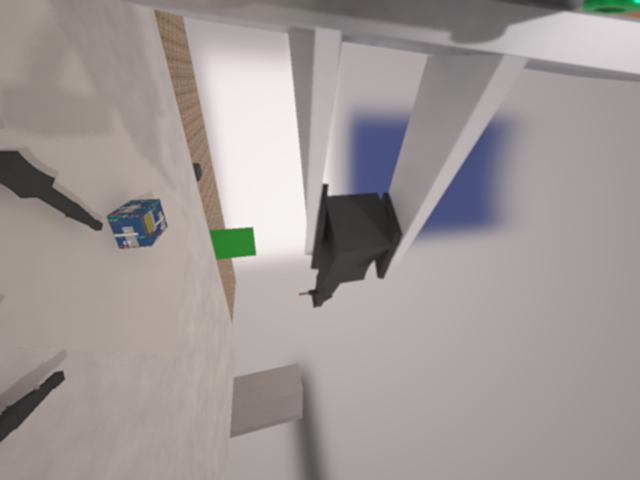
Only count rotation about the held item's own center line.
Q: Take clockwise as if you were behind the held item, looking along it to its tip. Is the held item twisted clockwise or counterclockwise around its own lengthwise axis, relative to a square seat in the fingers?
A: counterclockwise

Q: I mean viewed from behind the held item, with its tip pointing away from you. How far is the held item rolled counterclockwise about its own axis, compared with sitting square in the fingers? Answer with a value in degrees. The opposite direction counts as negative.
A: 18
